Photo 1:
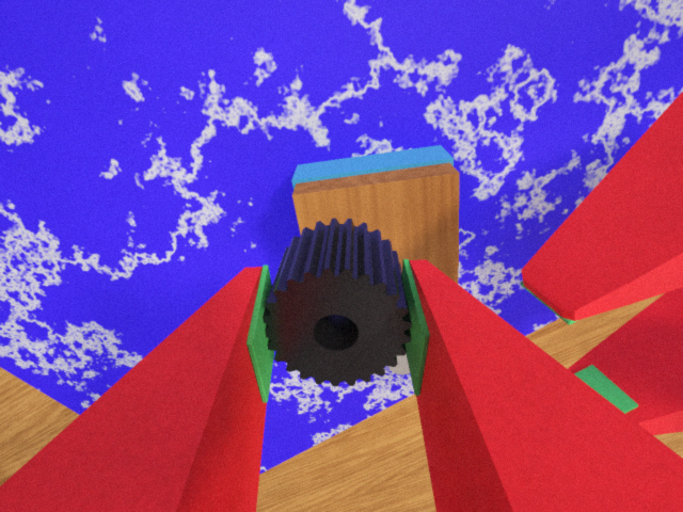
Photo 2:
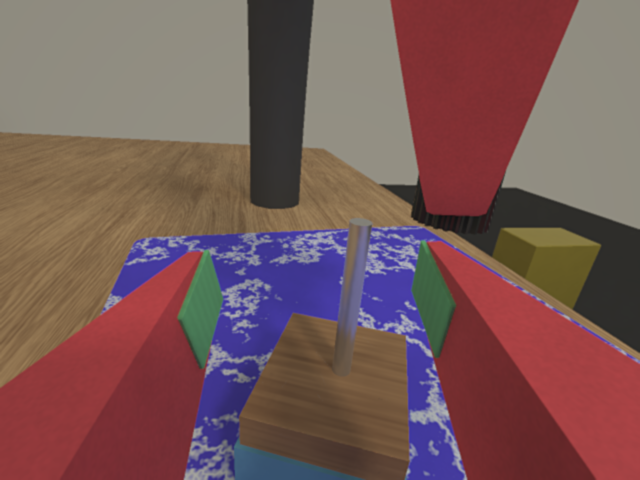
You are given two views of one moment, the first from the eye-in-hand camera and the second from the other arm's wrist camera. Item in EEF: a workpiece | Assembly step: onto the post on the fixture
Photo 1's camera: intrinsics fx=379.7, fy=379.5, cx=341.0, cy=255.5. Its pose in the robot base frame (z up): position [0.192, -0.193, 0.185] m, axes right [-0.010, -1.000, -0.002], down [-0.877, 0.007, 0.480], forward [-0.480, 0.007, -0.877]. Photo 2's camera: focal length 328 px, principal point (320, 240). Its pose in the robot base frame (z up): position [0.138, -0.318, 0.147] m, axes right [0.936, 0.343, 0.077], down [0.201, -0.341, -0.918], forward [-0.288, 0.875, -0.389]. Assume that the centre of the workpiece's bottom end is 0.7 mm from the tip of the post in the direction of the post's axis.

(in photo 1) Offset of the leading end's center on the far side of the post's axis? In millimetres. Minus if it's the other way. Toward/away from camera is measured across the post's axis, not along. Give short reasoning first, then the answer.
Photo 1: leading end at (340, 272), post at (403, 363)
Photo 2: leading end at (448, 221), post at (361, 221)
Let g be the gap along the axis, d the offset away from photo 1's camera, and s the offset to the right in photo 1
s ≈ -12.9 mm
In photo 1 it looks -22.3 mm out along the axis: 0.71 g + 0.7 d + 0.06 s = -22.3
In photo 2 it looks 32.2 mm across the axis (right is positive): -1.0 d - 0.07 s = 32.2
Solving: g = 0.5 mm, d = -31.3 mm
So: -31.3

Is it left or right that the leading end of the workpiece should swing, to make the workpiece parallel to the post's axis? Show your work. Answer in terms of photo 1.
Leading end at (340, 272)
20 mm back along its center line: (336, 328)
If it were straight, that would be at (340, 328)
The difference has a component of 4.1 px left
At about 5.31 px/mm, that's 4.1 / 5.31 = 0.8 mm
Its rear end leans asin(0.8 / 20) = 2° that way, so its leading end points right
So: Left

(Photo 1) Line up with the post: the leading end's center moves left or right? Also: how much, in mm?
Right, 12.9 mm
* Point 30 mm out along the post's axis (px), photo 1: (423, 471)
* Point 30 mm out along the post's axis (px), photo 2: (372, 133)
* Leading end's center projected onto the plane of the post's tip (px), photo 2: (448, 223)
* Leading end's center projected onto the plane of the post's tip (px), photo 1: (340, 271)

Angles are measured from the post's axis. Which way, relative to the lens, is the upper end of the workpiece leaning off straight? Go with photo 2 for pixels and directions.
Away from the lens

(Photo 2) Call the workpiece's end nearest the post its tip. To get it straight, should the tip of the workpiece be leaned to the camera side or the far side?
Lean it 2° to the far side.

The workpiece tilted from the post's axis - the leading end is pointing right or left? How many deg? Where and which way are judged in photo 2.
0°
